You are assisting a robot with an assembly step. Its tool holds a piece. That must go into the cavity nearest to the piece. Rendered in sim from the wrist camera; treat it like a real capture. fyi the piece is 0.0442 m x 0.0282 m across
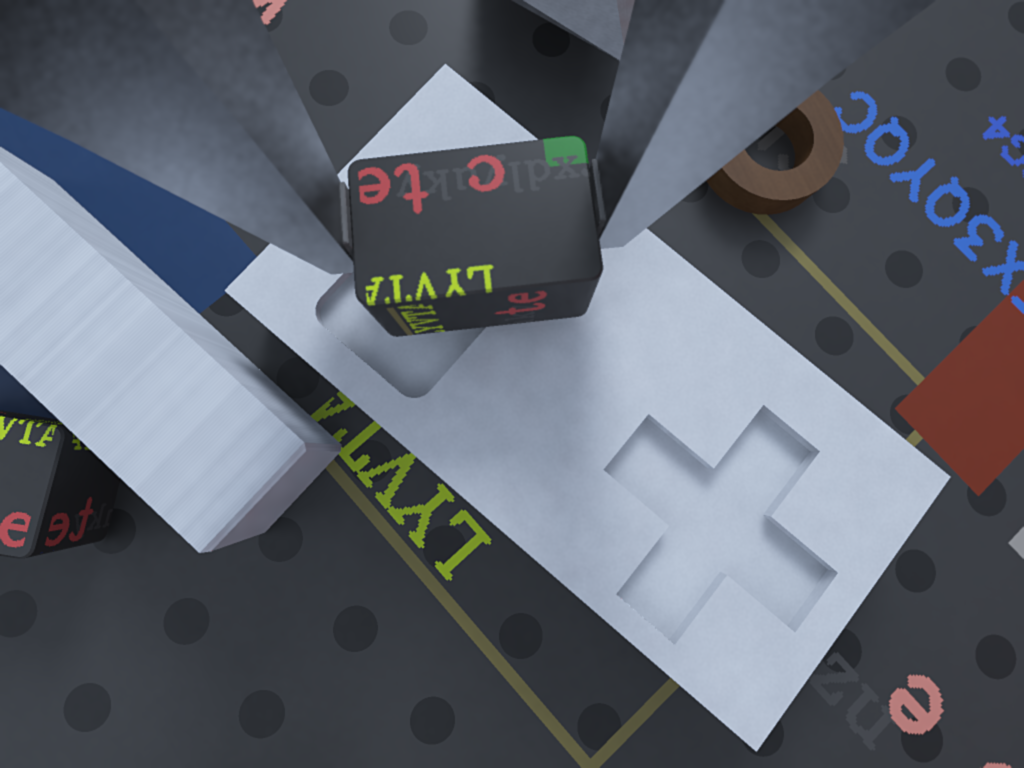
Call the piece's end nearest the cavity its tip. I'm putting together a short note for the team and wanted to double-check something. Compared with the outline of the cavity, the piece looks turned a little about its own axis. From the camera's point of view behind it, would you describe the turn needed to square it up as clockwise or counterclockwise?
Counterclockwise
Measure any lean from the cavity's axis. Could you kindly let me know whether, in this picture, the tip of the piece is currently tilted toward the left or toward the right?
The tip is tilted toward the right.
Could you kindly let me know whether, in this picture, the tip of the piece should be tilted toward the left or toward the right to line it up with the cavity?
The tip should be tilted toward the left.
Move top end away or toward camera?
toward
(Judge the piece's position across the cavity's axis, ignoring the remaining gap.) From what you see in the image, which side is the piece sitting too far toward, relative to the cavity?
The right
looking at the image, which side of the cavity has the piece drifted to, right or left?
right
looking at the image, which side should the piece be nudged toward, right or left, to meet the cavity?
left
